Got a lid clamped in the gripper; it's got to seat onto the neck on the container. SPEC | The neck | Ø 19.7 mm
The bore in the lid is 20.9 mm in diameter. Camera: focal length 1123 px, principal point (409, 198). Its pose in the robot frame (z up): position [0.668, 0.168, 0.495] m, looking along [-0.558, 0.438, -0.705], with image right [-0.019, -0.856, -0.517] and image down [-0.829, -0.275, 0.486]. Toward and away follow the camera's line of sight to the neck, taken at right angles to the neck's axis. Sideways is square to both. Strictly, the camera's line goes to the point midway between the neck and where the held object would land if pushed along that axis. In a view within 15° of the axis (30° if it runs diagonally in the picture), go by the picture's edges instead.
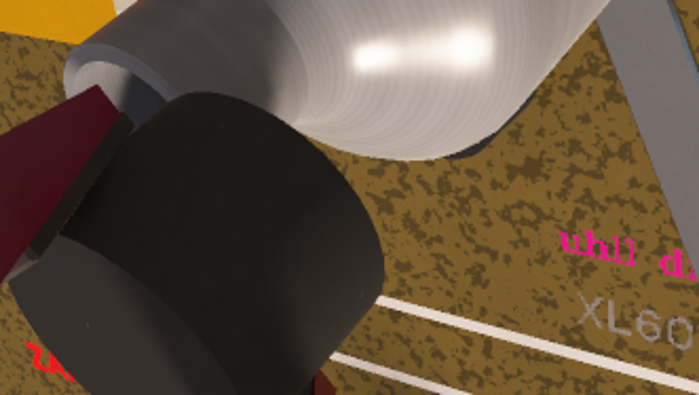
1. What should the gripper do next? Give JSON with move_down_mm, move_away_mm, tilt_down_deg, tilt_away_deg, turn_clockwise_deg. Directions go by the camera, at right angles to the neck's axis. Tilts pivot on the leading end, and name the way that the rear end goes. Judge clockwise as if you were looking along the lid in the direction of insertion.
{"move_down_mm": -13.3, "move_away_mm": 11.3, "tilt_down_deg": 0, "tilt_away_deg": 0, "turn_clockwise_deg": 0}
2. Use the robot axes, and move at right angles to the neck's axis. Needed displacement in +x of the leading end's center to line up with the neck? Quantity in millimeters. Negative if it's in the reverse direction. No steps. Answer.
1.4
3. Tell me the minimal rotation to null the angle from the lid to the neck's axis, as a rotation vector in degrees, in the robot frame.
[0, 0, 0]
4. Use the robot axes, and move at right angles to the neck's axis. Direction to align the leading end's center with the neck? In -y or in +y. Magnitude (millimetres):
+y, 17.4 mm
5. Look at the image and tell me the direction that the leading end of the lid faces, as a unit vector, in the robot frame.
[0.17, -0.03, -0.99]
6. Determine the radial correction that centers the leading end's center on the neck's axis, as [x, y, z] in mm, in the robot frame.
[1.4, 17.4, -0.3]
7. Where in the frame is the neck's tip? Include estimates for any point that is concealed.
(137, 132)
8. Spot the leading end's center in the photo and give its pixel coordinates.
(267, 209)
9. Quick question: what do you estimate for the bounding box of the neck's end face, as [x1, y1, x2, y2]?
[60, 45, 217, 211]
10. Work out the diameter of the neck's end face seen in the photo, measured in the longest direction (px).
206 px
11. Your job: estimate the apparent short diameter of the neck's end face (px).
98 px
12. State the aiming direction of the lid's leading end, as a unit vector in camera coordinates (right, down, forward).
[0.53, -0.61, 0.58]
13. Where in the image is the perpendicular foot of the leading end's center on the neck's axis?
(123, 144)
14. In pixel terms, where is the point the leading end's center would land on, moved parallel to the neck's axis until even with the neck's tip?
(281, 195)
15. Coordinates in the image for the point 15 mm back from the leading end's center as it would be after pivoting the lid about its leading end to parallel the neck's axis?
(156, 321)
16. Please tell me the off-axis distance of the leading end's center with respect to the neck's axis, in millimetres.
17.5 mm
